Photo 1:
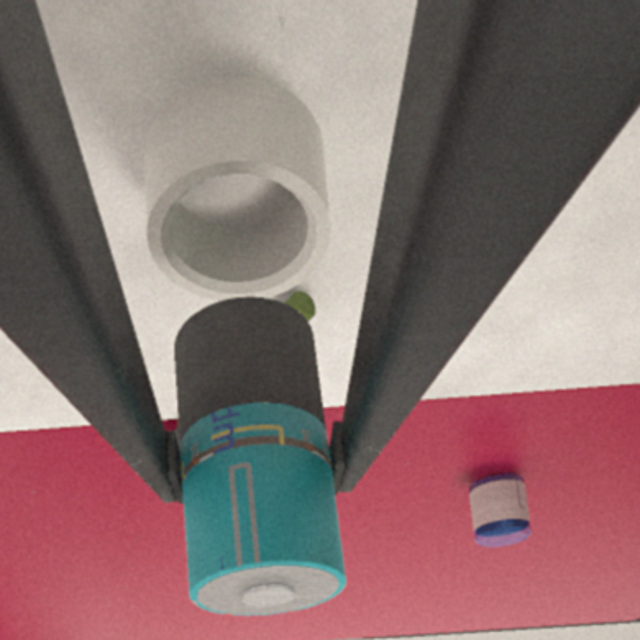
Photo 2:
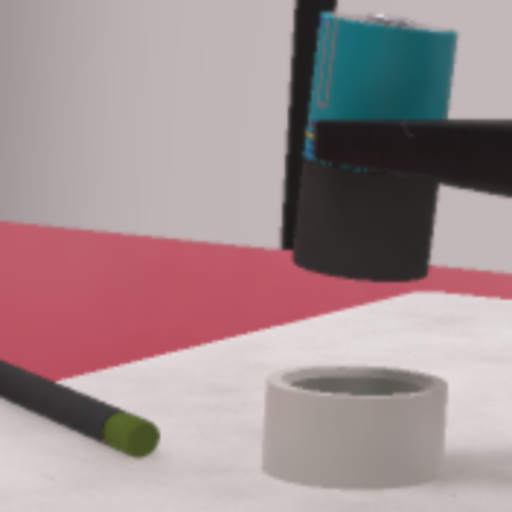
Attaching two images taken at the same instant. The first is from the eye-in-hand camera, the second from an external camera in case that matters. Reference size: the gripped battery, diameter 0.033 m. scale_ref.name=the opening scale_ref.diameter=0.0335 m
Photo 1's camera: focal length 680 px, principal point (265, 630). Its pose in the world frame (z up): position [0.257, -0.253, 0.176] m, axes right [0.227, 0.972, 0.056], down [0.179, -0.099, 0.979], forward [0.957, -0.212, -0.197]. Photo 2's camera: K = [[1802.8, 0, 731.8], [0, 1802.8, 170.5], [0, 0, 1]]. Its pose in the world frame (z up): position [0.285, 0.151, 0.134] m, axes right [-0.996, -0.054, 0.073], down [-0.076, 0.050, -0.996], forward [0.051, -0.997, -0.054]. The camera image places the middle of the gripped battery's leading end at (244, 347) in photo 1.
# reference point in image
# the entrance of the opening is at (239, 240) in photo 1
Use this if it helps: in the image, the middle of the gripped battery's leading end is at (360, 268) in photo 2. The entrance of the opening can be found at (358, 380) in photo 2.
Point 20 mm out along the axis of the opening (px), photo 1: (243, 314)
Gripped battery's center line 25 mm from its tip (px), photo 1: (253, 441)
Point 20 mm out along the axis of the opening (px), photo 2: (363, 300)
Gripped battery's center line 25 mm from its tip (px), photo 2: (372, 168)
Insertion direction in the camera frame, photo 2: [-0.07, 1.00, 0.05]
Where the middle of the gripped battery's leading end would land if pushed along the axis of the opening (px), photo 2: (353, 379)
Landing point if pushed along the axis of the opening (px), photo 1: (238, 245)

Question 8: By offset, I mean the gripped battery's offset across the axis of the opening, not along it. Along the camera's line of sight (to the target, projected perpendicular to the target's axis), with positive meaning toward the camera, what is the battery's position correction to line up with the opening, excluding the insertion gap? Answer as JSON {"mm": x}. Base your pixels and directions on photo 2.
{"mm": 0.9}

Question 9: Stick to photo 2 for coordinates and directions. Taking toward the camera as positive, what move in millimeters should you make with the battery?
0.9 mm

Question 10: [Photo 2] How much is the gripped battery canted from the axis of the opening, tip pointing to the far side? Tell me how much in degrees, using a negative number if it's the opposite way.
3.9

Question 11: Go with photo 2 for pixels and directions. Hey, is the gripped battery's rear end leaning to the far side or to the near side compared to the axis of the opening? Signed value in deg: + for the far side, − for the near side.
-3.9

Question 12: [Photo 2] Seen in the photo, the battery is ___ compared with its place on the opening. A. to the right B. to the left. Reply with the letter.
B

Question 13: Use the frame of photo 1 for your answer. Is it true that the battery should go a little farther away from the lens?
No

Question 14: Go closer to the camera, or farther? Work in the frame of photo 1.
Closer.
